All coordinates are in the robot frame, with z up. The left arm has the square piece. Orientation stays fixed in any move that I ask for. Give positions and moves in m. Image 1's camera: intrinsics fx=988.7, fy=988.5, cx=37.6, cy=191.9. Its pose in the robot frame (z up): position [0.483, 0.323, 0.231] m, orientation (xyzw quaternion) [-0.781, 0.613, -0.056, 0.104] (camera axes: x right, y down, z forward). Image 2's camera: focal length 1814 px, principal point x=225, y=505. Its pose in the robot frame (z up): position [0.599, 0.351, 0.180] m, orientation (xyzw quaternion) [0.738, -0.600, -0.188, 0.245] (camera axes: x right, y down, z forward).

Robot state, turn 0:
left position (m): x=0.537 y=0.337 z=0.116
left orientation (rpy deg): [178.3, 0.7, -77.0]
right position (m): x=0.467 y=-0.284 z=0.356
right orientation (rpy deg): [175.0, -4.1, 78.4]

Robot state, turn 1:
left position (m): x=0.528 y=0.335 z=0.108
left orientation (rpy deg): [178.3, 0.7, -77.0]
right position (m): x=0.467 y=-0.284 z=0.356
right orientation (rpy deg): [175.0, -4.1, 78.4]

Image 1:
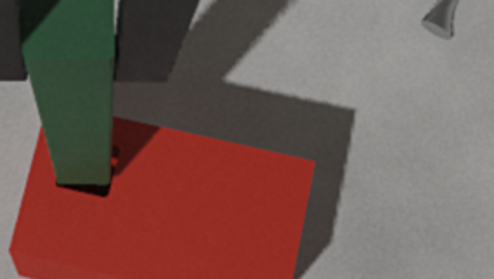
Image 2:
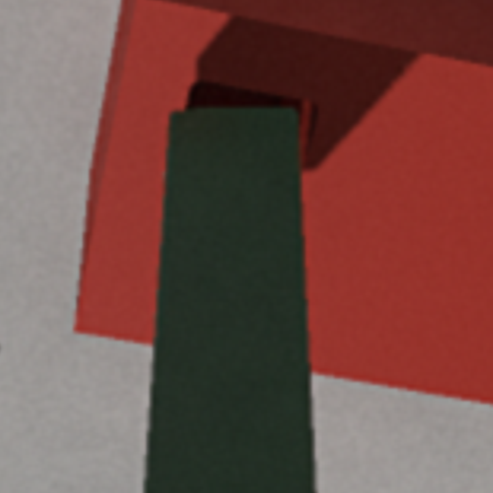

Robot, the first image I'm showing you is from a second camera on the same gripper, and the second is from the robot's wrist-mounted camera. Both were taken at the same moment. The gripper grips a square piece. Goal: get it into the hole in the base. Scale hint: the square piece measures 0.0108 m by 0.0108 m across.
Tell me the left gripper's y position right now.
0.335 m
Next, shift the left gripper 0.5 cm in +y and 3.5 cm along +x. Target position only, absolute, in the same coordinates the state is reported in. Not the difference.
x=0.563 y=0.340 z=0.108
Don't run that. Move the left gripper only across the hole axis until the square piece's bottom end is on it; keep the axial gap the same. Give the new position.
x=0.528 y=0.334 z=0.108
